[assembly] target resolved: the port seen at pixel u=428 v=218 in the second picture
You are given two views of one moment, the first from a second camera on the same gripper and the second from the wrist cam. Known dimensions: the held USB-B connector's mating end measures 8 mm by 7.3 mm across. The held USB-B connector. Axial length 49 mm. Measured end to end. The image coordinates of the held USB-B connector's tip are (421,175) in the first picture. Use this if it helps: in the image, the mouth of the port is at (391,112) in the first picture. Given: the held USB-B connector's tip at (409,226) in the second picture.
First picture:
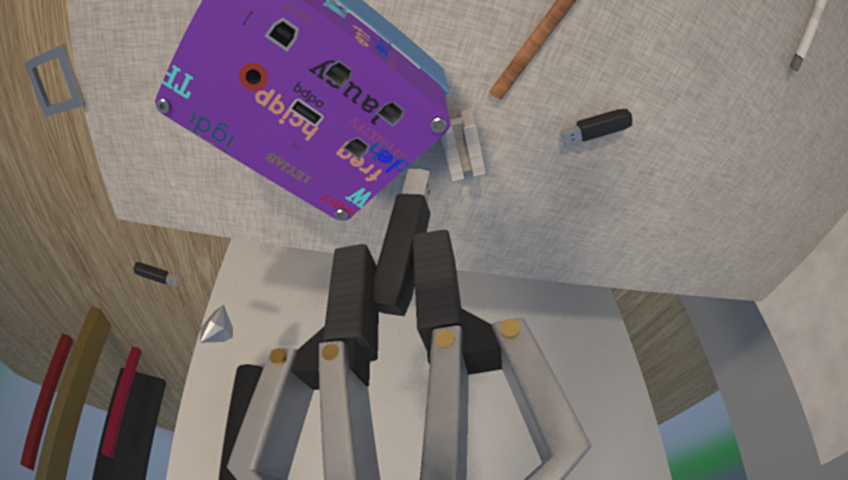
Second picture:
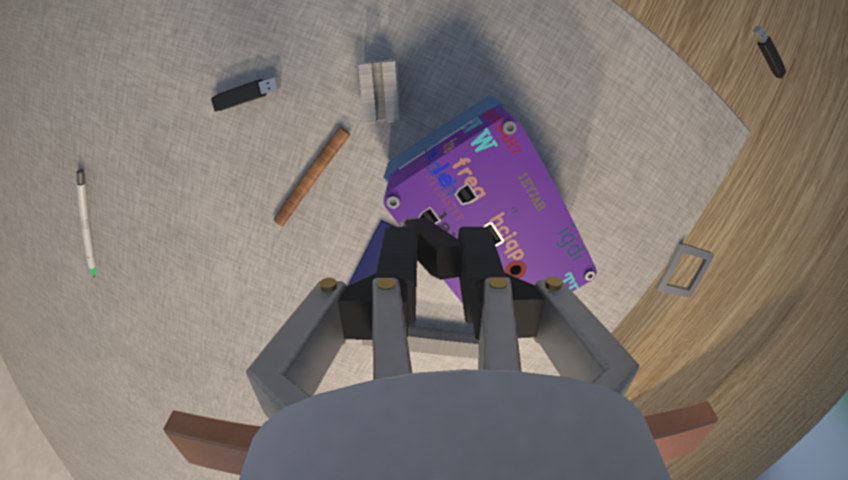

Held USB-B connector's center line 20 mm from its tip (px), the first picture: (409,223)
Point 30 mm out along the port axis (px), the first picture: (390,153)
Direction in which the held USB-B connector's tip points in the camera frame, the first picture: [0.20, -0.86, 0.47]
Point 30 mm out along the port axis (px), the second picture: (429,247)
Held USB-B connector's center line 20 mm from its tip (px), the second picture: (422,238)
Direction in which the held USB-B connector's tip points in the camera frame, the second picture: [-0.28, -0.24, 0.93]
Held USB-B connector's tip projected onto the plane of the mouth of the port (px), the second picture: (411,198)
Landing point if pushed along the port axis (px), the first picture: (417,130)

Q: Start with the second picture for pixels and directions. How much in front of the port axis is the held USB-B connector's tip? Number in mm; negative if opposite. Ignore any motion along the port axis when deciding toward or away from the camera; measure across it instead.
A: 10.6

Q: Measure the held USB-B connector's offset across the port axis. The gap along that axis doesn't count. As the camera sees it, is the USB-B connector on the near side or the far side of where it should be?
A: the near side

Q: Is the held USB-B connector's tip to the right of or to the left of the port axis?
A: Left

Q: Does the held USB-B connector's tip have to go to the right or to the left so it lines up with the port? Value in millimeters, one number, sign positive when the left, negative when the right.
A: -8.8

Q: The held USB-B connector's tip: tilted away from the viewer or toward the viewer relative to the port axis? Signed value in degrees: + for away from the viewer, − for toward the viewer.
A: 13

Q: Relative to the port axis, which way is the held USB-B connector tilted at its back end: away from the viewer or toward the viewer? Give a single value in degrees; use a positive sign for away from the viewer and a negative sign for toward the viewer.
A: -13

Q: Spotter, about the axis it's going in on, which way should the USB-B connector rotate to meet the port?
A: Counterclockwise

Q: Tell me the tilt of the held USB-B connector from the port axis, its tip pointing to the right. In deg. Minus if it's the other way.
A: -16

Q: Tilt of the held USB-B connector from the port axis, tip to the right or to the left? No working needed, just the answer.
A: Left

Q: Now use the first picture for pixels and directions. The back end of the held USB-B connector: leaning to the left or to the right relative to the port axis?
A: Left

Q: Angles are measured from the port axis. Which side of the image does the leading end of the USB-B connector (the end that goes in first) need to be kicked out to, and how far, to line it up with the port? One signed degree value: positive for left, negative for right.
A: 14°
